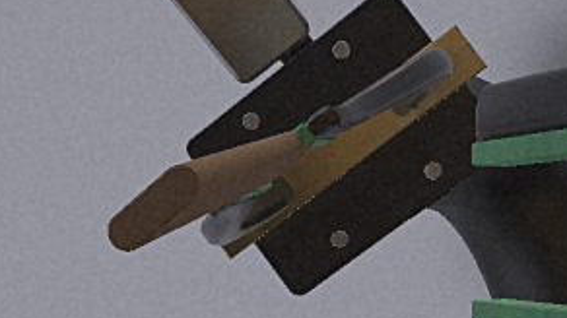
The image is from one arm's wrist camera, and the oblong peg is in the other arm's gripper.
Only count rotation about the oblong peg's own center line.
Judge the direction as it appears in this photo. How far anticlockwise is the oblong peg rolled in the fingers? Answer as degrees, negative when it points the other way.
2
